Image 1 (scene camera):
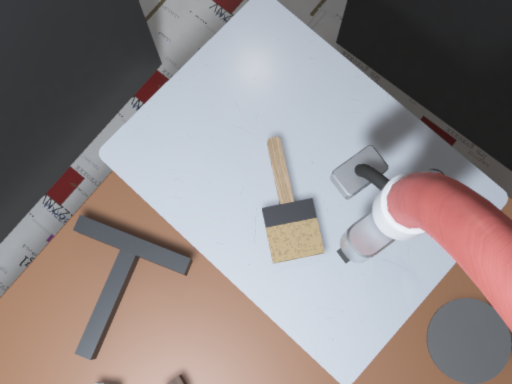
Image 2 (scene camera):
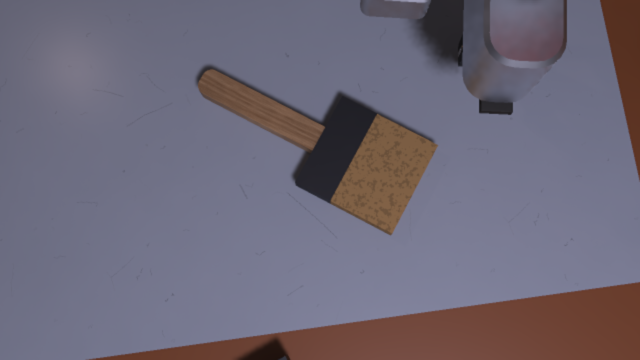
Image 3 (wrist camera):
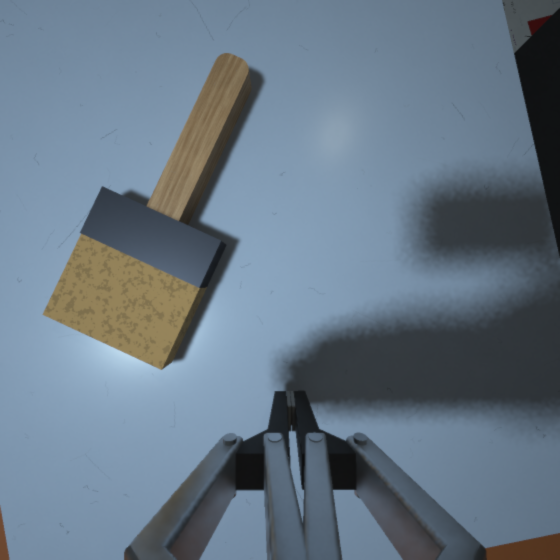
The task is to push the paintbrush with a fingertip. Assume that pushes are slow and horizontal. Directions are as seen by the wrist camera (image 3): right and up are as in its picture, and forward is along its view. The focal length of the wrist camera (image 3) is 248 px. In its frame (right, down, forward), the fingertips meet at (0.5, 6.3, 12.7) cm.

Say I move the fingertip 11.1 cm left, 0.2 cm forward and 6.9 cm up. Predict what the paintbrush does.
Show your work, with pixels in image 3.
The push goes from (290, 402) to (74, 267).
In image 3, it goes mostly left.
The center of mass is at (159, 234).
The push's line passes below the center of mass.
Pushing left, below the center of mass, turns it clockwise.
Answer: It slides, and turns clockwise by about 40° (seen from above).

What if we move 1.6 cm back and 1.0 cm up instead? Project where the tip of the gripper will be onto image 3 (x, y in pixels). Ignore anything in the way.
(291, 396)
